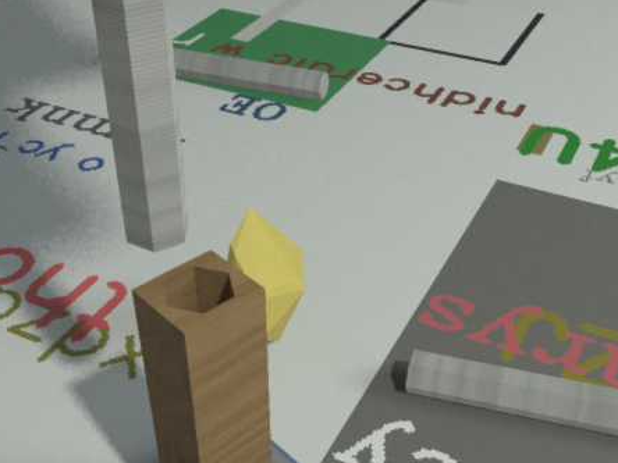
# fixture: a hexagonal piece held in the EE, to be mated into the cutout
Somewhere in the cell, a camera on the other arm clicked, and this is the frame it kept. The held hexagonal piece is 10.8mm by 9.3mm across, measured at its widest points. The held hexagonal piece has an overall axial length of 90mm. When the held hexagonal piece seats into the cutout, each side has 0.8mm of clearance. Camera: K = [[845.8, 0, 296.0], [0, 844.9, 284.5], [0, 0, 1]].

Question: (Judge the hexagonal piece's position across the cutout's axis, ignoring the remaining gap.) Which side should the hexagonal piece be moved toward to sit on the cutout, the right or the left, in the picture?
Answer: right
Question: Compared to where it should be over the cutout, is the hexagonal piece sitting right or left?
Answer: left
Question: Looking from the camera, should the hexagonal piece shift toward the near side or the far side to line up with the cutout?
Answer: Near side
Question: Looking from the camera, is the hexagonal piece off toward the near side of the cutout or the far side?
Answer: Far side
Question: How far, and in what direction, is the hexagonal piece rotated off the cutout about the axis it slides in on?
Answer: 12 degrees clockwise
